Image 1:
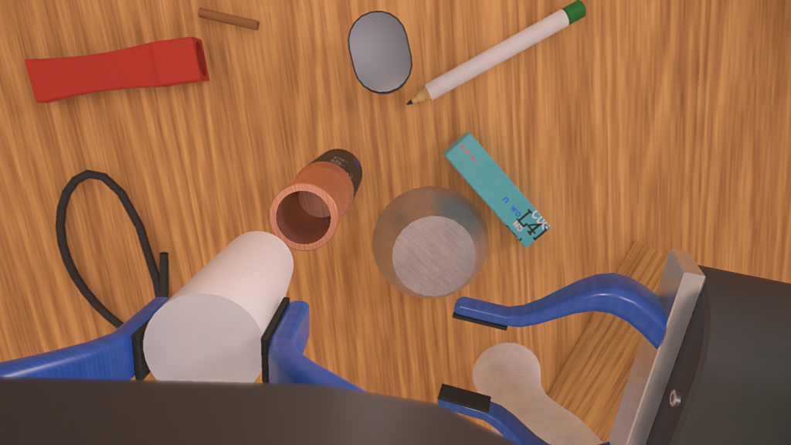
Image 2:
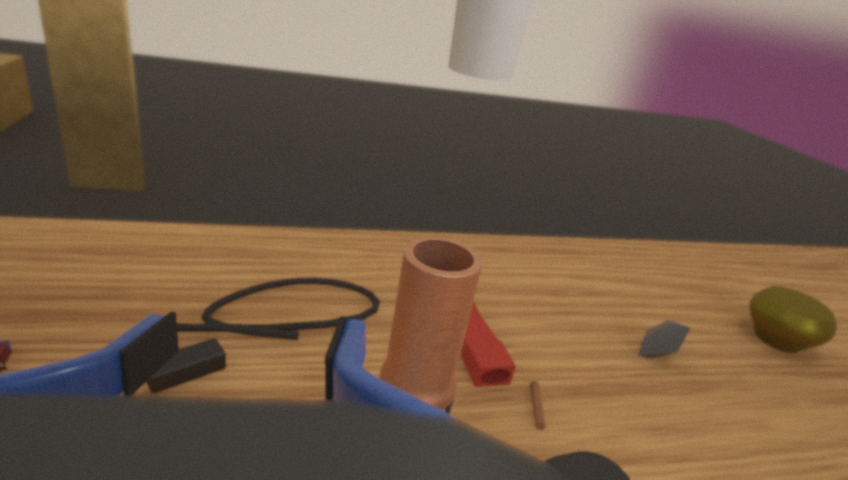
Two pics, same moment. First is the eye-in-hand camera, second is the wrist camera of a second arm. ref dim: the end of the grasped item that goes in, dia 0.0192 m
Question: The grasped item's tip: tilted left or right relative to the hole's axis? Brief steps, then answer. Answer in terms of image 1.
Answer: Tip at [258, 264]
30 mm back along its center line: [228, 311]
If it were straight, that would be at [221, 309]
The difference has a component of 7.3 px right
At about 5.02 px/mm, that's 7.3 / 5.02 = 1.5 mm
Its rear end leans asin(1.5 / 30) = 3° that way, so its tip points left
So: left
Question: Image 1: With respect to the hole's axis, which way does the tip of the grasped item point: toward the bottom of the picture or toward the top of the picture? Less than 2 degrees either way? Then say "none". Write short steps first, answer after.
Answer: Tip at [258, 264]
30 mm back along its center line: [228, 311]
If it were straight, that would be at [221, 309]
The difference has a component of 2.2 px toward the bottom of the picture
At about 4.71 px/mm, that's 2.2 / 4.71 = 0.5 mm
Its rear end leans asin(0.5 / 30) = 1° that way, so its tip points toward the top of the picture
So: none
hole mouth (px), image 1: [303, 217]
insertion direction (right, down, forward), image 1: [-0.01, -0.22, 0.97]
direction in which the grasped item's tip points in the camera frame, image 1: [-0.05, -0.24, 0.97]
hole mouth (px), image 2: [443, 255]
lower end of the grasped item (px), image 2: [480, 71]
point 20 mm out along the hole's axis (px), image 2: [455, 197]
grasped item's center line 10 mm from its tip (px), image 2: [488, 32]
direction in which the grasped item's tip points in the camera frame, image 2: [-0.14, 0.85, 0.51]
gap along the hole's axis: 56.7 mm
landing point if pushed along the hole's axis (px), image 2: [443, 252]
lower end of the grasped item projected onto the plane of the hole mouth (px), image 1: [297, 217]
